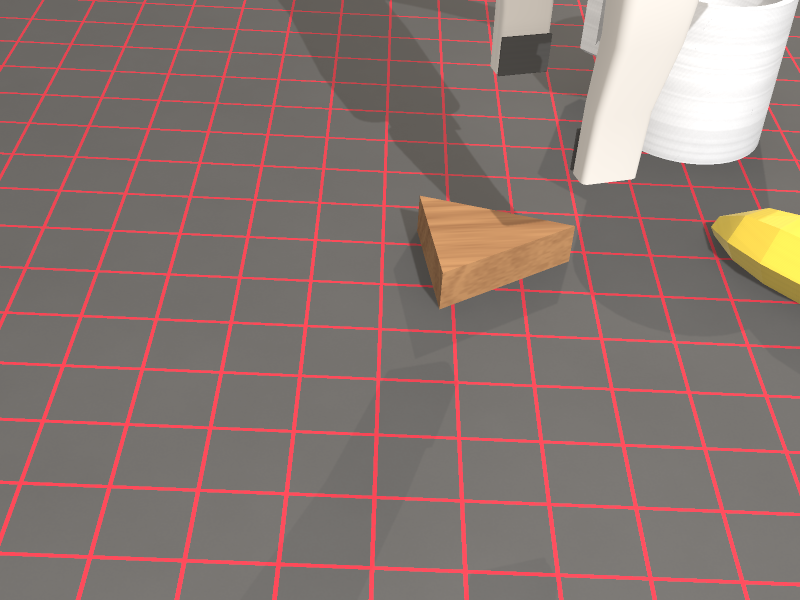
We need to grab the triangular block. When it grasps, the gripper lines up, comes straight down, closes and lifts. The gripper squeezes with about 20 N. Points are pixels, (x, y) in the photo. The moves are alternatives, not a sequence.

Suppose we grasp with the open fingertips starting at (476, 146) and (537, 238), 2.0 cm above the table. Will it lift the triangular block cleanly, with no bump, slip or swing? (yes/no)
no

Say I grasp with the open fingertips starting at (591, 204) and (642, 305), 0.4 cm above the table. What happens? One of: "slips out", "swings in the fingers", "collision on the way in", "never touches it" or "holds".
never touches it

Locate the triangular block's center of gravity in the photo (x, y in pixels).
(477, 248)

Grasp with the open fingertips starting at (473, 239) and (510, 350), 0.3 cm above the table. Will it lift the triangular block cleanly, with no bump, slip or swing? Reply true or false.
false

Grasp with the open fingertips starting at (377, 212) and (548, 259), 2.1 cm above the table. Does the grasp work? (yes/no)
no

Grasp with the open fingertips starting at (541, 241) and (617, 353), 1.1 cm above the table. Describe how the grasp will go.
A finger hits the triangular block on the way in.
